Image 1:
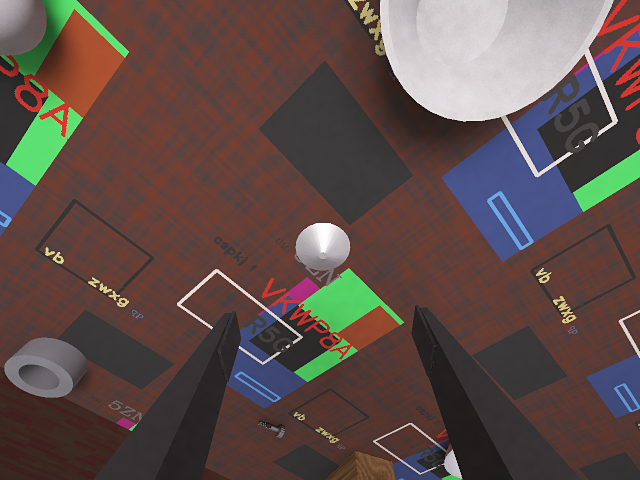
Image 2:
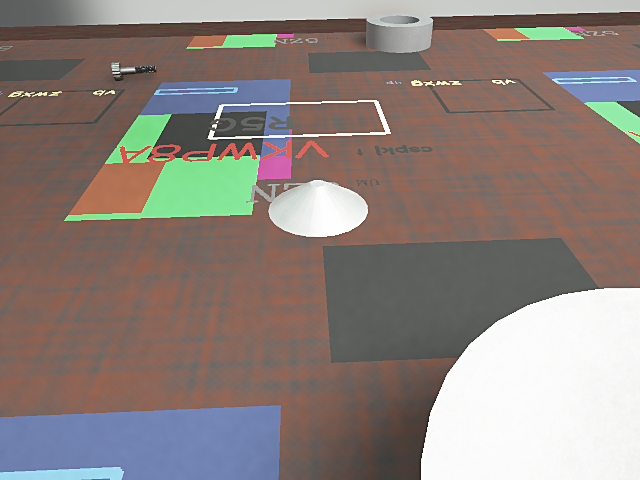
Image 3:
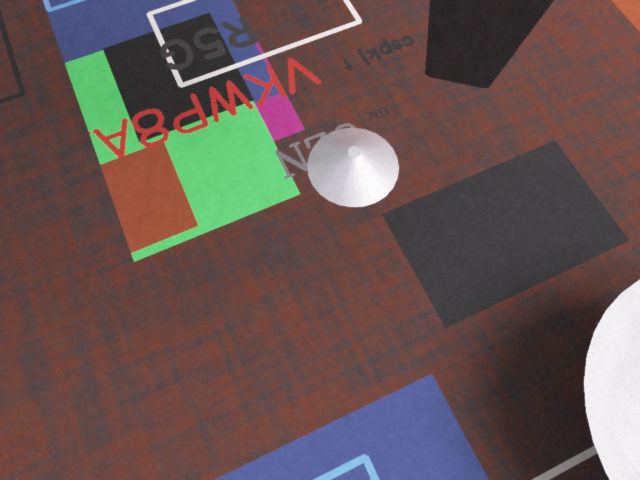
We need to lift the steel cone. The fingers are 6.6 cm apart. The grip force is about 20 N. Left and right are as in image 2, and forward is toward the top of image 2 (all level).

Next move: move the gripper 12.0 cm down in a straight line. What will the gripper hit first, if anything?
The table
